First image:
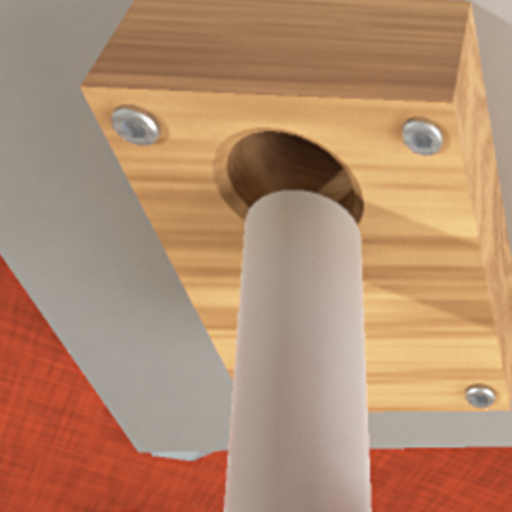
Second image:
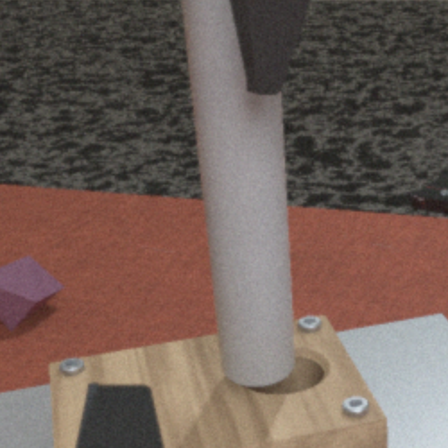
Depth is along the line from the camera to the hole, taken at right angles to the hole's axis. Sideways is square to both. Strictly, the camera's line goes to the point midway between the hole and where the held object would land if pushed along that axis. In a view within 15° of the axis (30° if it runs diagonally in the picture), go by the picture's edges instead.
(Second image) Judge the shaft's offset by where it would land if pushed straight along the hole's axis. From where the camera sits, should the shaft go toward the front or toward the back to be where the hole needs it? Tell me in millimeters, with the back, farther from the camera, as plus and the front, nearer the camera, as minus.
+2.1 mm
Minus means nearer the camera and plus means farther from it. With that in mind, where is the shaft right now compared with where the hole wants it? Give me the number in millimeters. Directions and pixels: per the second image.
-2.1 mm
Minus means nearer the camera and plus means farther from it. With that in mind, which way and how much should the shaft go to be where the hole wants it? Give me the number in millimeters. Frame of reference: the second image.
+2.1 mm
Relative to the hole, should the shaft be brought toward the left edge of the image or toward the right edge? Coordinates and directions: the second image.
It should be brought toward the right edge.
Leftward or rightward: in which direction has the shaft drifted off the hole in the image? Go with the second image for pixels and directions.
Leftward
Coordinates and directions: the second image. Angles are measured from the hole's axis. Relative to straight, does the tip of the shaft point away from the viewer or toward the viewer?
away
